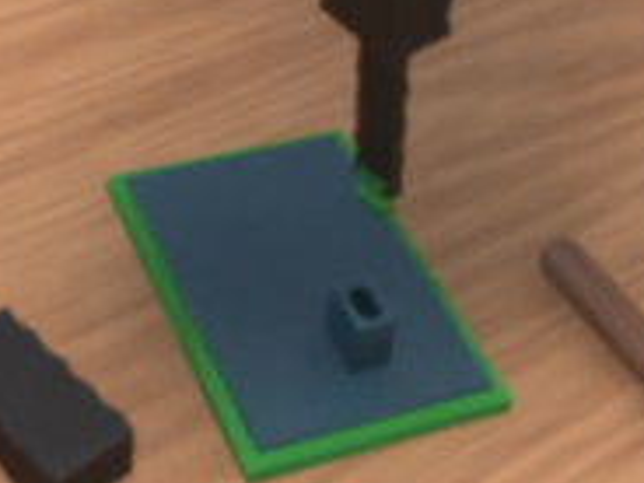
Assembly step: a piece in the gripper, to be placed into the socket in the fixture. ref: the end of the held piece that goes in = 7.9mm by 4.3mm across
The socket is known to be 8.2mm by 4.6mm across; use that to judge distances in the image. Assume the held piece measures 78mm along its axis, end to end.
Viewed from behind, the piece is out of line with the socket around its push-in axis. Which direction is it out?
Counterclockwise
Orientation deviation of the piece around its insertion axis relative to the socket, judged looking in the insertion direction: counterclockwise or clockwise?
counterclockwise
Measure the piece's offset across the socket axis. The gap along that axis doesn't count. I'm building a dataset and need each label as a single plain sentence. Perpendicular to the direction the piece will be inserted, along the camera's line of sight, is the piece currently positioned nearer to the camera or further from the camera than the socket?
It is positioned further from the camera.
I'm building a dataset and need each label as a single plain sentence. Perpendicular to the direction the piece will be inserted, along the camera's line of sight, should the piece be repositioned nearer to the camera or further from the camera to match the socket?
It should be repositioned nearer to the camera.
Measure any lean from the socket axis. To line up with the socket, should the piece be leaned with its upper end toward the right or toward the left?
Its upper end should be leaned toward the right.
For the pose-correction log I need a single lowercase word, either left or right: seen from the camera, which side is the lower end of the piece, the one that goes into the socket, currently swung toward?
right
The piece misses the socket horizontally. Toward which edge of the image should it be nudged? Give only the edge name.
right
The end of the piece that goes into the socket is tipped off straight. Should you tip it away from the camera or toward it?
toward
